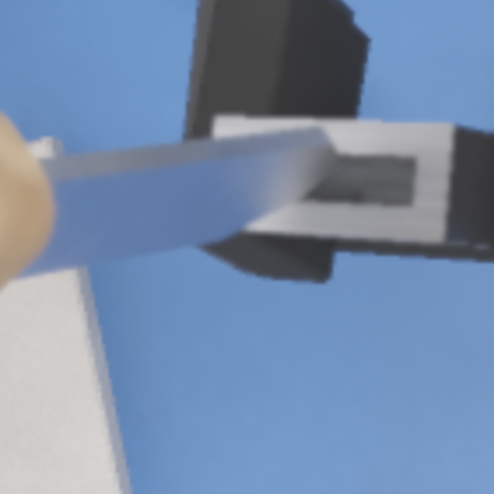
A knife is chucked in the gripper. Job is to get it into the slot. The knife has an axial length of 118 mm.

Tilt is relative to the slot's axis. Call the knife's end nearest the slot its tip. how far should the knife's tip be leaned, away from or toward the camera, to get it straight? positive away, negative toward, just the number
+5°
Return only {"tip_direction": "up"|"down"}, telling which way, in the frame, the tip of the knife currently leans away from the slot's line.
{"tip_direction": "up"}
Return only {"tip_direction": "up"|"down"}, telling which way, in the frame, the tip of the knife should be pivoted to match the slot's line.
{"tip_direction": "down"}
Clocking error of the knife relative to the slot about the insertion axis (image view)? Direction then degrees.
CCW 39 deg
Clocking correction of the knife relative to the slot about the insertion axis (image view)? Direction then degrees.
CW 39 deg
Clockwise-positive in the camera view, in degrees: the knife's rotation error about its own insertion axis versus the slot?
-39°
